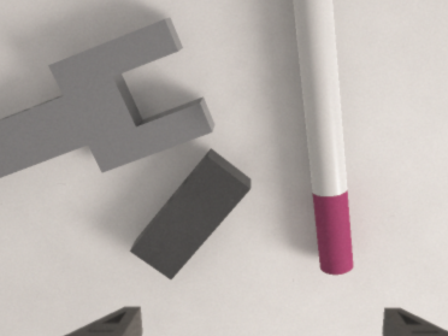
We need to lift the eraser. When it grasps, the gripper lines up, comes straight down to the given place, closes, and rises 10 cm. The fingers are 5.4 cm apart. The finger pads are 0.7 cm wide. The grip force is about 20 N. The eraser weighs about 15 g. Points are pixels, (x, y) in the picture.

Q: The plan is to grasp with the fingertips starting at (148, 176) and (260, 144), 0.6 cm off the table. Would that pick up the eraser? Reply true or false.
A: false
